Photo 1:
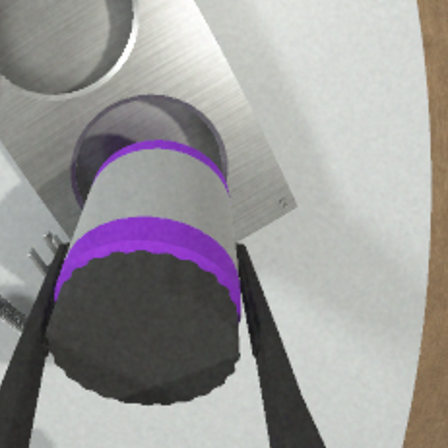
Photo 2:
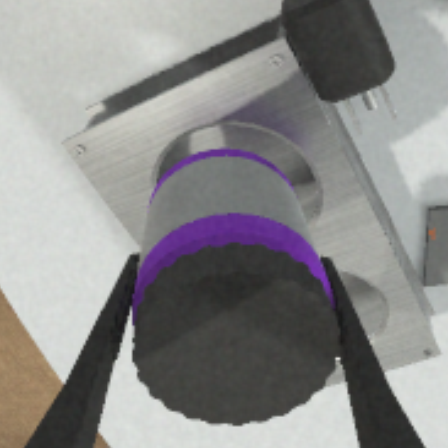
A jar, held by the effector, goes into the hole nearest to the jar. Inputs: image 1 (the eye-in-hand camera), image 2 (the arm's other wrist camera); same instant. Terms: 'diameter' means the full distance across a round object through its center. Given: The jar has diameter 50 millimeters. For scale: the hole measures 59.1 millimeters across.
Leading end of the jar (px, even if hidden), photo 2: (223,216)
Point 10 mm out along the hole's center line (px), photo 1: (152,181)
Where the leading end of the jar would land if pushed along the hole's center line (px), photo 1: (155,184)
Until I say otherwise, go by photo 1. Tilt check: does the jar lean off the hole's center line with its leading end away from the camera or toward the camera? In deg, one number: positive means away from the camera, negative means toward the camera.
-9
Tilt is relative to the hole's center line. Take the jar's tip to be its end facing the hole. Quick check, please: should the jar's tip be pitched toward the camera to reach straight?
No
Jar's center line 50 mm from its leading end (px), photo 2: (232,305)
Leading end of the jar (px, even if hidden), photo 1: (160,200)
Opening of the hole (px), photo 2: (235,197)
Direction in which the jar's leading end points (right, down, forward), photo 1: [0.07, -0.52, 0.85]
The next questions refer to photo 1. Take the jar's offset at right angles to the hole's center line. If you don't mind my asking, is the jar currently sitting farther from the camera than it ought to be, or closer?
farther
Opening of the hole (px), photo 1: (150,173)
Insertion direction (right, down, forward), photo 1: [-0.11, -0.34, 0.93]
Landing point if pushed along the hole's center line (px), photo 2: (229,187)
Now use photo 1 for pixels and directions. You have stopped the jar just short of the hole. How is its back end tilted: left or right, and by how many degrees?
Left, 13°
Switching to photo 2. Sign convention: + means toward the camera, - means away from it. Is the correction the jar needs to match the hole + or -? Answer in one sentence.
The correction is -.
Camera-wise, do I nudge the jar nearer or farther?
farther
